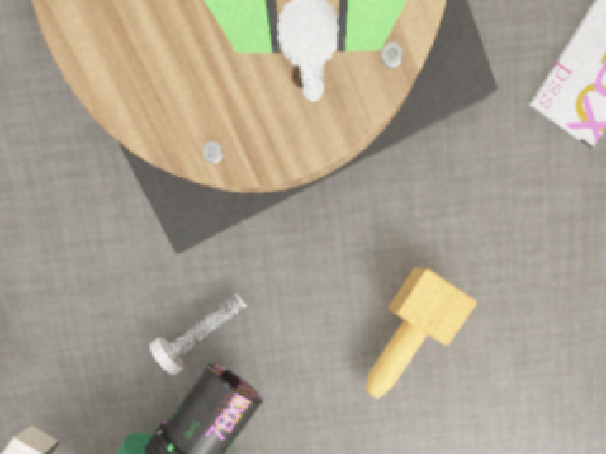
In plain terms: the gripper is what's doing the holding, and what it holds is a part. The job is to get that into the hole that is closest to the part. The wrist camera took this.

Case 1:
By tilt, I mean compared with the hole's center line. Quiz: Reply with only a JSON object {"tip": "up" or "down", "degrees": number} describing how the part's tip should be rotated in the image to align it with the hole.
{"tip": "up", "degrees": 8}

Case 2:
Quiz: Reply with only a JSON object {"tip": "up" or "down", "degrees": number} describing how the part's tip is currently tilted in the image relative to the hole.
{"tip": "down", "degrees": 8}

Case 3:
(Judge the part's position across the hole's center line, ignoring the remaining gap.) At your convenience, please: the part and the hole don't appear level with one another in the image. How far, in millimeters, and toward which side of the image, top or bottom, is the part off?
Toward the bottom, 3.6 mm

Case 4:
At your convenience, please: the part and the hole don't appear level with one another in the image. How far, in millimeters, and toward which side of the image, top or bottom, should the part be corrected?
Toward the top, 3.6 mm

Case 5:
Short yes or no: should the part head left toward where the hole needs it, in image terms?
Yes
